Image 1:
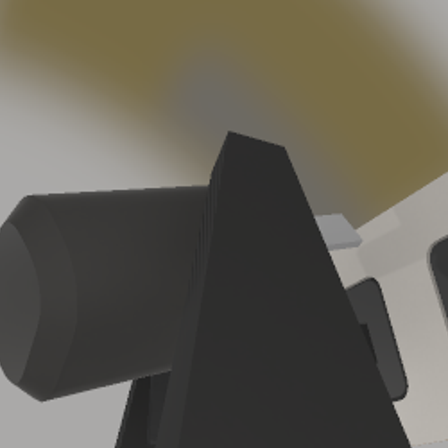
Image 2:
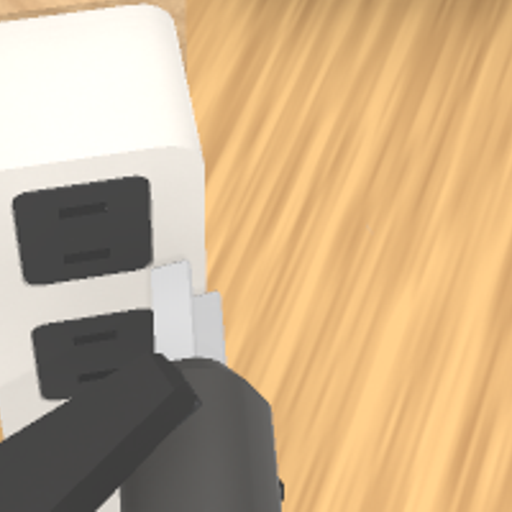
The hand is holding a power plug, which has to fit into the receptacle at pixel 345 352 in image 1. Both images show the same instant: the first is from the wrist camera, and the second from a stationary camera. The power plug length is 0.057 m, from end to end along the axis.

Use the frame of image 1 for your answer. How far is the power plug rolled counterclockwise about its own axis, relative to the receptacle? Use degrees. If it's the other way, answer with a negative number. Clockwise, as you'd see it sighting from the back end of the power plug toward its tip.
23
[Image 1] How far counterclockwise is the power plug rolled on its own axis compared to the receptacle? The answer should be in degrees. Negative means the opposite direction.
23
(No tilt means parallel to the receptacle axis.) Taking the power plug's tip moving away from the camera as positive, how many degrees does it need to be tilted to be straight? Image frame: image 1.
-7°
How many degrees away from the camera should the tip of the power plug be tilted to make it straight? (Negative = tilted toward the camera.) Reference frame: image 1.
-7°
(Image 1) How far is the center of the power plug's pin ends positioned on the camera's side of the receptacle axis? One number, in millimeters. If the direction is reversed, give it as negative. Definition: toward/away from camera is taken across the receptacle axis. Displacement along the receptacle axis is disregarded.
6.0
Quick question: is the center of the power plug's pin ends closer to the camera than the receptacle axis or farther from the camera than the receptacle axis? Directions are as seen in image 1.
closer
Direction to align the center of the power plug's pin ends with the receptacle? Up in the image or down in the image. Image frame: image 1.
down
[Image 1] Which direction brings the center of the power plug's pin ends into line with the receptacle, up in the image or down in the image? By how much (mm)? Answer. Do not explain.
17.0 mm down
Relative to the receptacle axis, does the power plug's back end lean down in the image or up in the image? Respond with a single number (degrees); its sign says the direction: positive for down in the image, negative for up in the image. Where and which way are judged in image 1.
4
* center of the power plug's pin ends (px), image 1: [332, 256]
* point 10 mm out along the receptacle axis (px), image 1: [300, 358]
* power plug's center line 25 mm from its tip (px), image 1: [216, 274]
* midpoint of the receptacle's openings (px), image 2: [85, 233]
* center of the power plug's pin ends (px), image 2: [186, 280]
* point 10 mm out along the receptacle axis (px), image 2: [92, 288]
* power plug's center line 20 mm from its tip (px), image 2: [194, 400]
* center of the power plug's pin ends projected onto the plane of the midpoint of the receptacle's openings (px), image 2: [181, 253]
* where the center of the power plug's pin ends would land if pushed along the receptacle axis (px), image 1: [356, 255]
